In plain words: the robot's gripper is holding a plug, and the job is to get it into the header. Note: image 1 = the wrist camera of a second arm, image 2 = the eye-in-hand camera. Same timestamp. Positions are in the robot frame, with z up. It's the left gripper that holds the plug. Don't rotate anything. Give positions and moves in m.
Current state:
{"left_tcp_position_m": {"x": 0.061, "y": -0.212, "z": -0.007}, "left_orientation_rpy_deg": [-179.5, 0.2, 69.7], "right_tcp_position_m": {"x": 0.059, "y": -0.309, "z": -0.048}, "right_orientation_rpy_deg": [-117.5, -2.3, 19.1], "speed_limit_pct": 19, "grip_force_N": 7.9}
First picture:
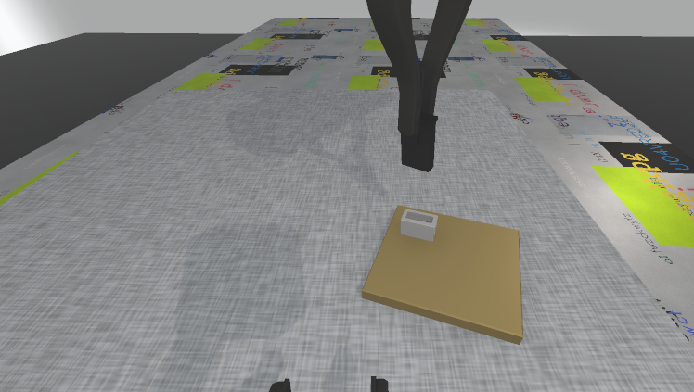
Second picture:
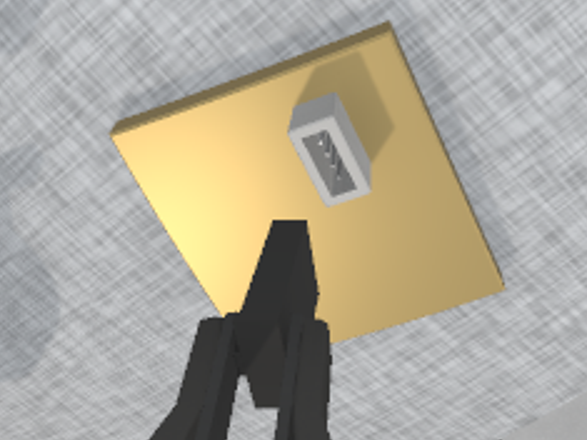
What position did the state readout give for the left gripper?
{"x": 0.061, "y": -0.212, "z": -0.007}
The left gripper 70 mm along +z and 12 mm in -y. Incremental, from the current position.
{"x": 0.000, "y": -0.012, "z": 0.070}
